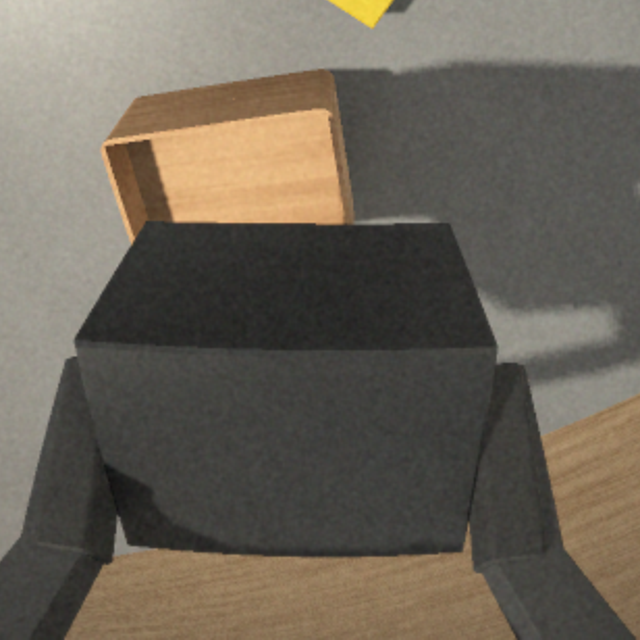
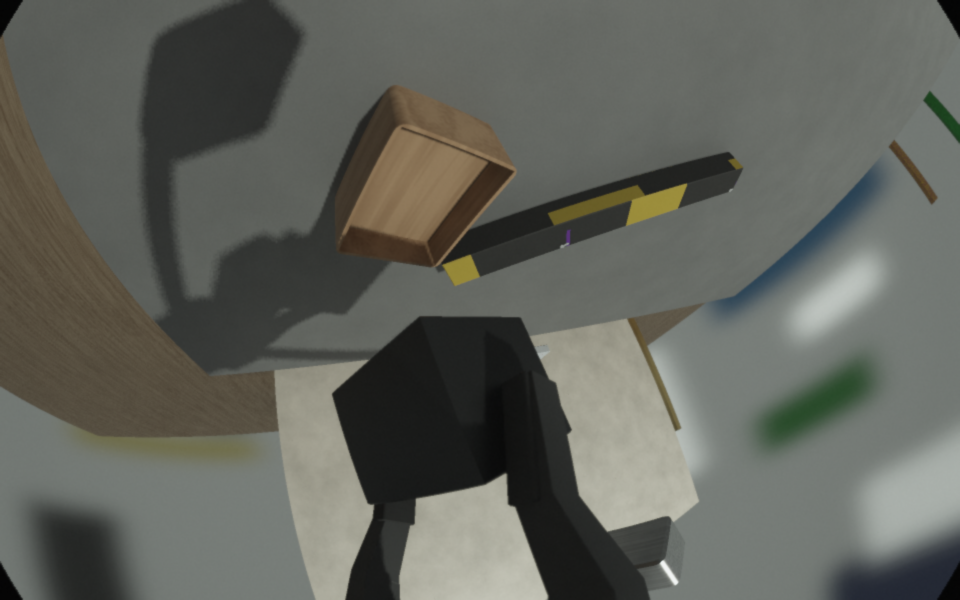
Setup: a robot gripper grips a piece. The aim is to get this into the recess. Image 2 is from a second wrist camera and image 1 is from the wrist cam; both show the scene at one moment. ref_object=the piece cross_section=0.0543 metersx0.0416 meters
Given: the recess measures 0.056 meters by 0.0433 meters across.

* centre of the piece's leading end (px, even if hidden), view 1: (298, 322)
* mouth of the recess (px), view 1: (230, 208)
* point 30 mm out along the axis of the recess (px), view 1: (213, 279)
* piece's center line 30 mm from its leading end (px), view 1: (290, 426)
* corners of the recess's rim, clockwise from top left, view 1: (104, 145), (327, 113), (352, 264), (151, 286)
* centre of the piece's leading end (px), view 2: (421, 356)
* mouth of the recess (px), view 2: (421, 210)
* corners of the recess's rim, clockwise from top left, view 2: (401, 126), (514, 171), (434, 266), (338, 251)
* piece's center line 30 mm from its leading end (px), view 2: (454, 446)
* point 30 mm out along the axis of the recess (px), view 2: (438, 279)
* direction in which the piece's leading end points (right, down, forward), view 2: [-0.37, -0.86, 0.36]
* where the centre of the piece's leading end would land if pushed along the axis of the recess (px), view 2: (397, 244)
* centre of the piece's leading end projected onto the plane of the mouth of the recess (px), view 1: (305, 199)
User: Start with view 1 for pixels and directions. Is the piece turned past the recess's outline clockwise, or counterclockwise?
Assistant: clockwise
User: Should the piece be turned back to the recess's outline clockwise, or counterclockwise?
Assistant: counterclockwise
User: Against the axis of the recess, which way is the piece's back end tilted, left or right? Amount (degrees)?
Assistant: left, 2°
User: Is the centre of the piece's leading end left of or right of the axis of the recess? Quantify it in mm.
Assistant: right, 18 mm
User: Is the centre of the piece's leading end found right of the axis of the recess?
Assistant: yes
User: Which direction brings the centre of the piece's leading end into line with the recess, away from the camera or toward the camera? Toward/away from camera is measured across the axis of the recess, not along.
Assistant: away
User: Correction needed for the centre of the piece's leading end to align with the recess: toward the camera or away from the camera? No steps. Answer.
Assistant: away
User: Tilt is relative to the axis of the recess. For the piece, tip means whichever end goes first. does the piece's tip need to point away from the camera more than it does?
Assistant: no
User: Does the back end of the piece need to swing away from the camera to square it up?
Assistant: Yes
